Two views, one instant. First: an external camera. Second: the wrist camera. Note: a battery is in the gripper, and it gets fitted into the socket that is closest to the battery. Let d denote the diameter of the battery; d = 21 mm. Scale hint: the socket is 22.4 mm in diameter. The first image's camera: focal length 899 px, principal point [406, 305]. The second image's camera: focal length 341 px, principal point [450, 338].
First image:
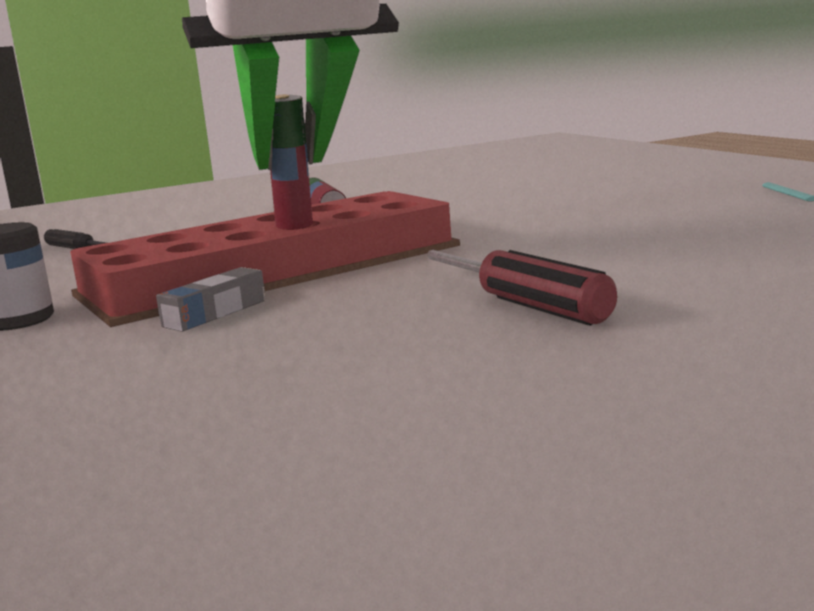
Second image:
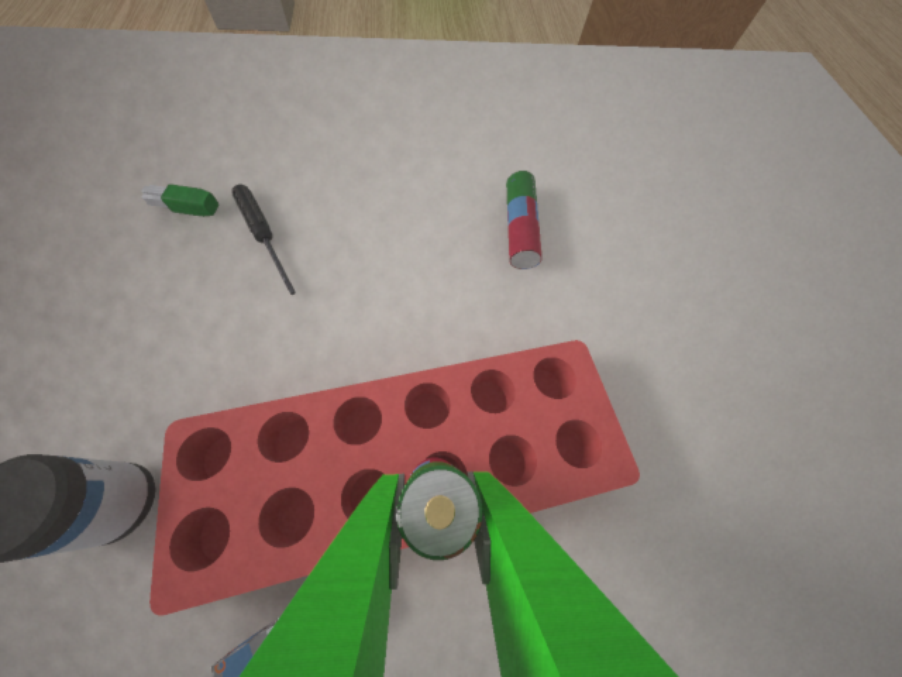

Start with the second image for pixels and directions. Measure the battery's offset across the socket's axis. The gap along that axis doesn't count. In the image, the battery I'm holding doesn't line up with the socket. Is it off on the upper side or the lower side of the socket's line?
lower

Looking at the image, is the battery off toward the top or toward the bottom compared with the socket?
It's off toward the bottom of the image.

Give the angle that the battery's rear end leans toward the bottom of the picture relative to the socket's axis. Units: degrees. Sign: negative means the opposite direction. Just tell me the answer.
6.3

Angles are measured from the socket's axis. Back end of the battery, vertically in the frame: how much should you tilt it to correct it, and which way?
6.3°, up
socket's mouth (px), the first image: [300, 224]
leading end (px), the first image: [294, 224]
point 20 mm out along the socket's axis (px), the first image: [296, 189]
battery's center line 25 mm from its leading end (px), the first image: [290, 180]
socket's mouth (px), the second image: [442, 477]
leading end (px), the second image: [433, 482]
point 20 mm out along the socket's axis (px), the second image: [444, 475]
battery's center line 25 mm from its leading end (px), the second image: [435, 489]
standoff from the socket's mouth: 1.2 mm
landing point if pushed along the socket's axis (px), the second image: [433, 482]
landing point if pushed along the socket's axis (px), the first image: [294, 226]
